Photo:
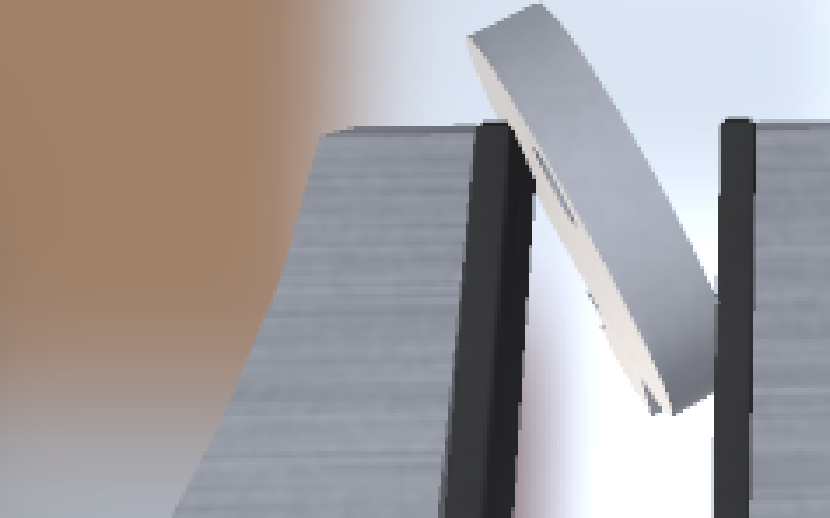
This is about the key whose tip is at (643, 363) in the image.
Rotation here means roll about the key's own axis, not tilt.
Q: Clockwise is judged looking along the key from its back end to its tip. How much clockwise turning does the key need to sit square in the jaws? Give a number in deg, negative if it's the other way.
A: 30

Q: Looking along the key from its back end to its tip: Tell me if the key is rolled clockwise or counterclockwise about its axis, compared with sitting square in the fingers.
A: counterclockwise

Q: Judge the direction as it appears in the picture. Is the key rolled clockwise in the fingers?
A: no

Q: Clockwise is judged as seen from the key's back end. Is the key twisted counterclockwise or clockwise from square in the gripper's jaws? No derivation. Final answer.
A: counterclockwise
